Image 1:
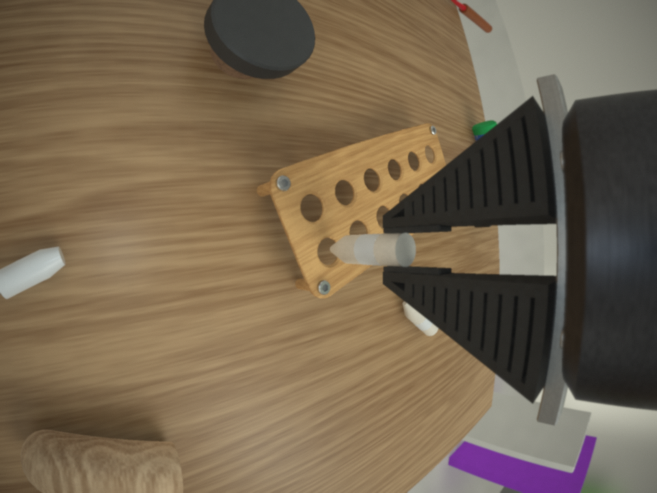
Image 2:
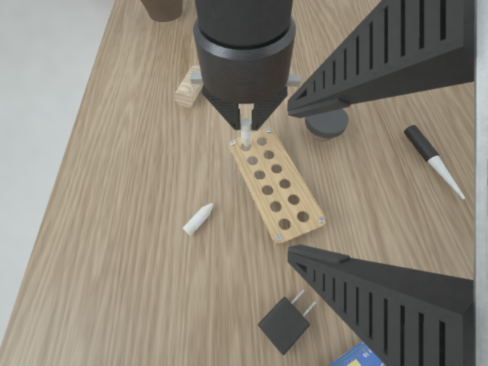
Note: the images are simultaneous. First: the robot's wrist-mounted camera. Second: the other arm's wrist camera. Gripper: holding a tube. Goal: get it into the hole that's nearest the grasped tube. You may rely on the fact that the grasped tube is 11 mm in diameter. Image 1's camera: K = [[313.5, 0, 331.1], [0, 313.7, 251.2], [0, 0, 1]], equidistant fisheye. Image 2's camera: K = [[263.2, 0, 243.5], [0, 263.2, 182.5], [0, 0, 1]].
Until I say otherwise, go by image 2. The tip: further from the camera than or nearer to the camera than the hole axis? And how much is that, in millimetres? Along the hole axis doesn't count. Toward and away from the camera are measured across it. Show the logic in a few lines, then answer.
Image 2: tip at x=246, y=145, hole at x=245, y=146
Image 1: tip at x=332, y=249, hole at x=329, y=251
Let g be the gap along the axis, d the offset away from image 2's camera, and s the offset to the right in image 2
s ≈ 0.9 mm
In image 2 it looks 1.0 mm out along the axis: 0.6 g + 0.8 d = 1.0
In image 1 it looks 1.1 mm out along the axis: 0.63 g - 0.78 d - 0.07 s = 1.1
Solving: g = 1.8 mm, d = -0.1 mm
Answer: nearer, 0.1 mm
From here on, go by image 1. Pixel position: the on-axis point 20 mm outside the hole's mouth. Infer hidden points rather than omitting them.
x=363, y=251
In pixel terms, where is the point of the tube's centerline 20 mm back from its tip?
x=367, y=249
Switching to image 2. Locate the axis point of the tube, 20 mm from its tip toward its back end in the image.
x=246, y=133
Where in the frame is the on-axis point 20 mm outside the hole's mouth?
x=245, y=135
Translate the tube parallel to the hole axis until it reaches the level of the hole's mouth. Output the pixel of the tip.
x=246, y=146
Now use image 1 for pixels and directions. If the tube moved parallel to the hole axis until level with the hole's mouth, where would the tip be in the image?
x=329, y=249
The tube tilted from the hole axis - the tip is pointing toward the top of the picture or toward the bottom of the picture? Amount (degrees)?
0°
